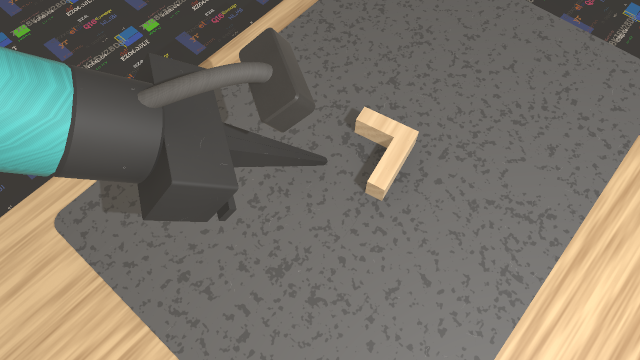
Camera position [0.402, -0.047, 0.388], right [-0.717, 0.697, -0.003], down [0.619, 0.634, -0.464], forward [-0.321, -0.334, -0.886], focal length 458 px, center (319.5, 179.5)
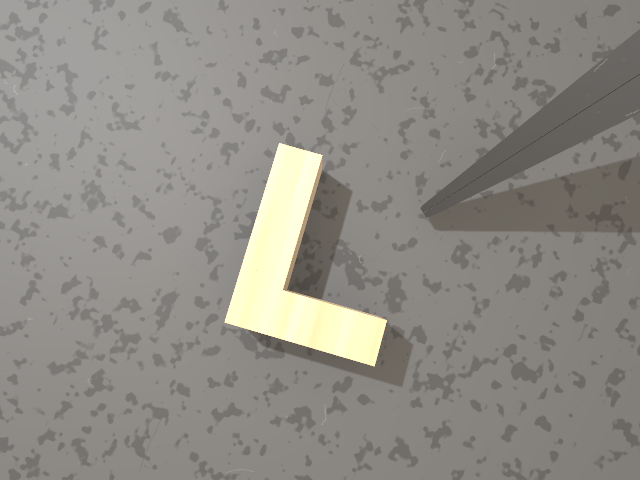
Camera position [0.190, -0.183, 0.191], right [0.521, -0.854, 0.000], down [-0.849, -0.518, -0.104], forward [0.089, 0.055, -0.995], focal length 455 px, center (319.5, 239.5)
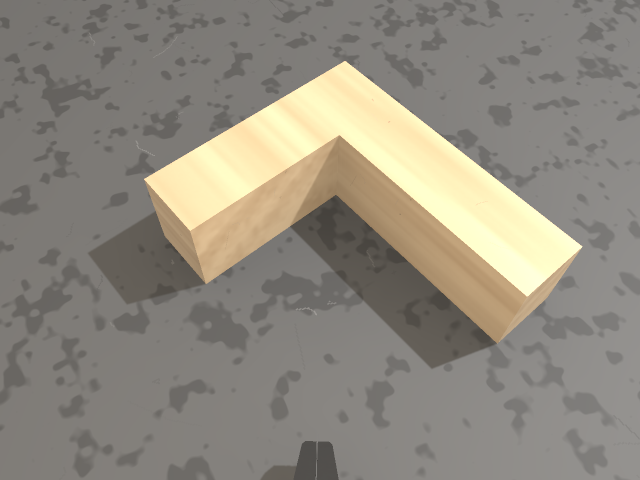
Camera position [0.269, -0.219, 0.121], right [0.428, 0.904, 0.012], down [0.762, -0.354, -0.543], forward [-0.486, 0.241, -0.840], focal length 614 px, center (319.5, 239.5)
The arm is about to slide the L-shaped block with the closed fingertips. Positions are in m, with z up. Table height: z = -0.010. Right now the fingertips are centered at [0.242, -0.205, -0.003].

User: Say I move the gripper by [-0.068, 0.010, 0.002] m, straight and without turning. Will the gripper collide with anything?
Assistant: Yes.
